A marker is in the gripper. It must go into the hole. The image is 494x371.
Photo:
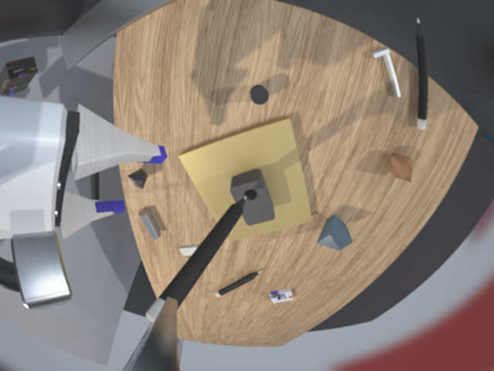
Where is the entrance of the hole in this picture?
(250, 195)

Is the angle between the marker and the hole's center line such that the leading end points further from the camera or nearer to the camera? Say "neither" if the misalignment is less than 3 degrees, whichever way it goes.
further

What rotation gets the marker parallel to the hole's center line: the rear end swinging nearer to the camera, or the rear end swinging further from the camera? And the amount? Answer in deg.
5 degrees further

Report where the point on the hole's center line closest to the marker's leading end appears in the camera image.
(250, 199)

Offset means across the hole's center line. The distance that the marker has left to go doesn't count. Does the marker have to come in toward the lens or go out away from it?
out

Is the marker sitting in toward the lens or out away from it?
in

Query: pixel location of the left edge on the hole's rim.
(244, 195)

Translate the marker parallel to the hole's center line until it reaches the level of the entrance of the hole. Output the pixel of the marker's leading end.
(245, 192)

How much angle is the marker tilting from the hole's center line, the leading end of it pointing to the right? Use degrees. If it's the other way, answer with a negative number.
21

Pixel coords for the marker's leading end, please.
(245, 196)
